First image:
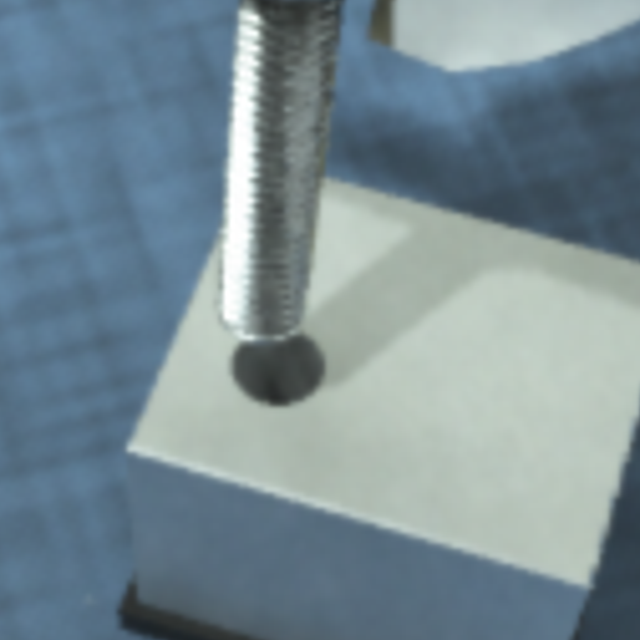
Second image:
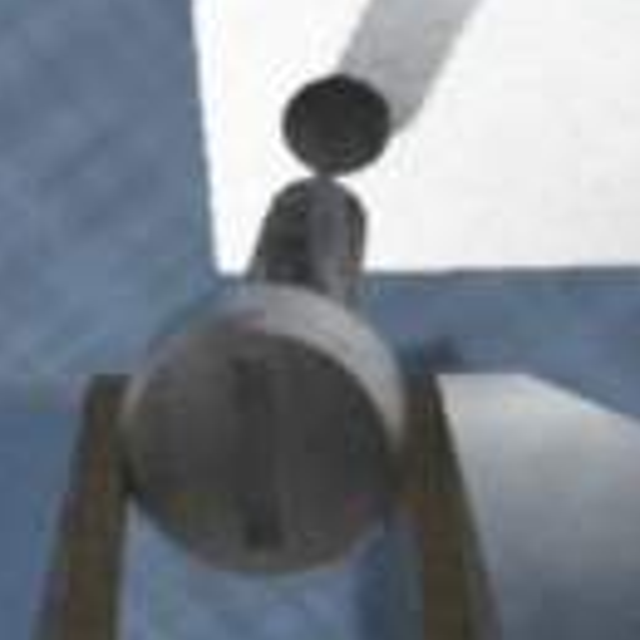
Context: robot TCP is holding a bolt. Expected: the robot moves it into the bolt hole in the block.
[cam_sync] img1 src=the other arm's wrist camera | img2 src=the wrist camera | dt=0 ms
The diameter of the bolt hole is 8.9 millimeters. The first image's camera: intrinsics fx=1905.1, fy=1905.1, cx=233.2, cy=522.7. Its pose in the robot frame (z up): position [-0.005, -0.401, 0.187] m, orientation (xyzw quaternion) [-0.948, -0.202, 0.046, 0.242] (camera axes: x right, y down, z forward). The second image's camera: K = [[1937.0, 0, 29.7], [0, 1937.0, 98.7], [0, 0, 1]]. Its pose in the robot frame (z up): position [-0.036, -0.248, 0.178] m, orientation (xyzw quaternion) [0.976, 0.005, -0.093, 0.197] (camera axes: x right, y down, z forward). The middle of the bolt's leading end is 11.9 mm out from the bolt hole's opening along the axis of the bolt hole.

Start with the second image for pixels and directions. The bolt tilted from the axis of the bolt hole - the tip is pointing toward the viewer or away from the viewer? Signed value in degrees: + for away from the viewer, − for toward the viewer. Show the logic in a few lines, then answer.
If it were straight, the bolt would be seen about 26° from end-on
It's seen about 16° from end-on
Its back end leans 26 - 16 = 10° toward the viewer, so its tip points away from the viewer
So: +10
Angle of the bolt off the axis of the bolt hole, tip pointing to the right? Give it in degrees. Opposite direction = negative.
+2
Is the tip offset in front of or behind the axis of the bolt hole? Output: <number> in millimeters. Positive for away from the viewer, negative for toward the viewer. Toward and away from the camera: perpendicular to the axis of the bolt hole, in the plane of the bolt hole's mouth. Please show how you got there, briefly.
The second image: tip at (316, 224), bolt hole at (335, 126)
The first image: tip at (260, 312), bolt hole at (278, 365)
Let g be the gap along the axis, d the offset away from the second image's camera, and s the offset to the right in the second image
s ≈ -0.6 mm
In the second image it looks 7.4 mm out along the axis: 0.4 g + 0.92 d = 7.4
In the first image it looks 4.6 mm out along the axis: 0.55 g - 0.76 d - 0.35 s = 4.6
Solving: g = 11.9 mm, d = 2.9 mm
So: +2.9
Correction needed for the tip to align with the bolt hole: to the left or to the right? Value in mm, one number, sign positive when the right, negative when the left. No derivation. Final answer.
+0.6
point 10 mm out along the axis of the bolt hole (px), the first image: (281, 304)
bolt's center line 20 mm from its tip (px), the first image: (278, 135)
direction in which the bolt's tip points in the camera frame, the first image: [-0.06, 0.62, 0.78]
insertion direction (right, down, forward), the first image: [-0.01, 0.48, 0.88]
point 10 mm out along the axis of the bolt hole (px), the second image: (330, 180)
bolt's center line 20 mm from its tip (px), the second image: (294, 310)
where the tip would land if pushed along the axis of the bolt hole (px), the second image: (324, 158)
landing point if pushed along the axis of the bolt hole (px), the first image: (257, 385)
